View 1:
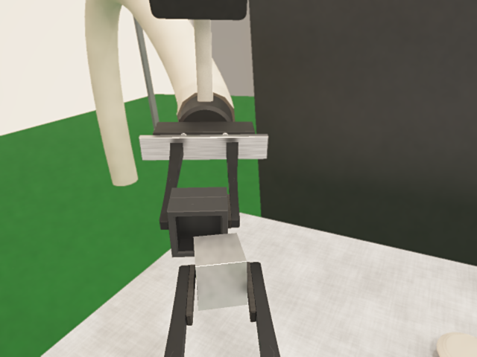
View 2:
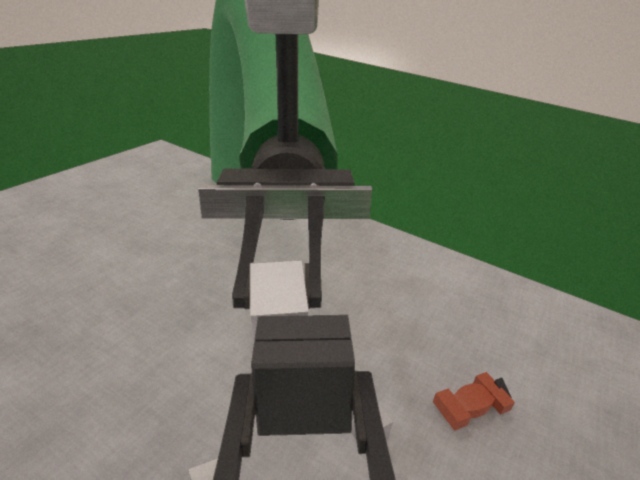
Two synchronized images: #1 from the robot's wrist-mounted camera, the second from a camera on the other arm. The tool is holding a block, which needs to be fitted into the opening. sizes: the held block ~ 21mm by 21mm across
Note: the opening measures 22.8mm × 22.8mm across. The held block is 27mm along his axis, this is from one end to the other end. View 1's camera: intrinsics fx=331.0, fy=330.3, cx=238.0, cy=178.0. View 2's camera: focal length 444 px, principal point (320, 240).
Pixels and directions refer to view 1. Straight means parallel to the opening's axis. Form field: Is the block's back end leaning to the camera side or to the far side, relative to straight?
The back end leans 14° to the camera side.

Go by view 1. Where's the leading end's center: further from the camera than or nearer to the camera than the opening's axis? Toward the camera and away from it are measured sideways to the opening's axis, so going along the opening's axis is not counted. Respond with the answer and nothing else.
Further

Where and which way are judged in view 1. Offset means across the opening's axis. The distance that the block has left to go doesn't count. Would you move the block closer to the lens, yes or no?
Yes

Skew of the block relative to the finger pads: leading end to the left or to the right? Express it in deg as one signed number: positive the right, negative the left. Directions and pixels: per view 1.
-5
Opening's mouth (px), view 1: (198, 235)
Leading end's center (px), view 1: (216, 254)
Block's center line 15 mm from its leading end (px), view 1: (219, 270)
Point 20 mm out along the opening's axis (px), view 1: (197, 262)
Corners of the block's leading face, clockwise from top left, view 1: (193, 236), (236, 232), (238, 270), (196, 275)
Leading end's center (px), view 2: (280, 331)
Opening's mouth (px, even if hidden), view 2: (303, 349)
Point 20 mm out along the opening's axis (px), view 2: (303, 315)
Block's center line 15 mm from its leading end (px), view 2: (278, 301)
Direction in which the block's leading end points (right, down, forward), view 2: [0.12, 0.65, -0.75]
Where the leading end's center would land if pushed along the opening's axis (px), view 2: (278, 354)
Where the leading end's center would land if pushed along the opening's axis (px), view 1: (216, 237)

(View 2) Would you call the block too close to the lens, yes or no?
No

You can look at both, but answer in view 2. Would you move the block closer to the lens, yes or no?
Yes
